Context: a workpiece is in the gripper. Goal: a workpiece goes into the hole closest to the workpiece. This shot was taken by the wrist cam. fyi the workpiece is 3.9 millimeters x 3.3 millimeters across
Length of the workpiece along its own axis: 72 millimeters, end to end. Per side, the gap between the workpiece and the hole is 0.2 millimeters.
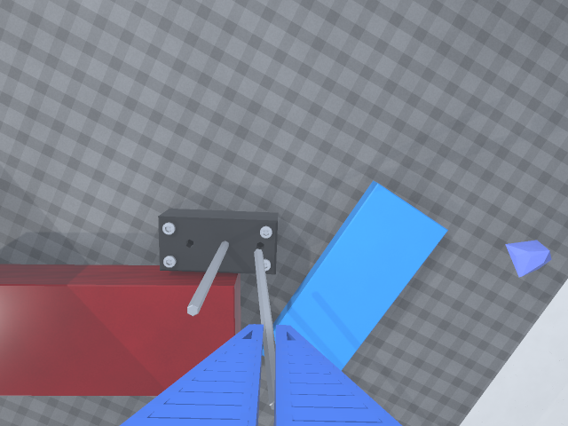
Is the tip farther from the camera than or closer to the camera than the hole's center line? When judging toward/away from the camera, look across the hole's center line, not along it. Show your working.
Tip at [258, 252], hole at [260, 246]
Gap along the axis ≈ 18.9 mm
Pushed straight in, it lands at [260, 239]
Its miss has a component of 6.4 px closer to the camera
Scale that way ≈ 1.98 px/mm
Offset = 6.4 / 1.98 = 3.2 mm
So: Closer
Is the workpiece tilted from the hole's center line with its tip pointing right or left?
Left
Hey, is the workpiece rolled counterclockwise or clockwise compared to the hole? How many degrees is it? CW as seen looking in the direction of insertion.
Hard to tell from this view: somewhere between 3° counterclockwise and 34° counterclockwise. A closer look or another angle would help.
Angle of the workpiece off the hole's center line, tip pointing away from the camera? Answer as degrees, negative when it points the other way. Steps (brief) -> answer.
If it were straight, the workpiece would be seen about 18° from end-on
It's seen about 33° from end-on
Its back end leans 33 - 18 = 15° farther from the camera, so its tip points closer to the camera
So: -15
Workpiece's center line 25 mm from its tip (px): [262, 288]
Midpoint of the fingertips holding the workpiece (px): [269, 331]
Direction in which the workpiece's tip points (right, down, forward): [-0.13, -0.45, 0.88]
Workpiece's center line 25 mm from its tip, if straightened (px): [254, 273]
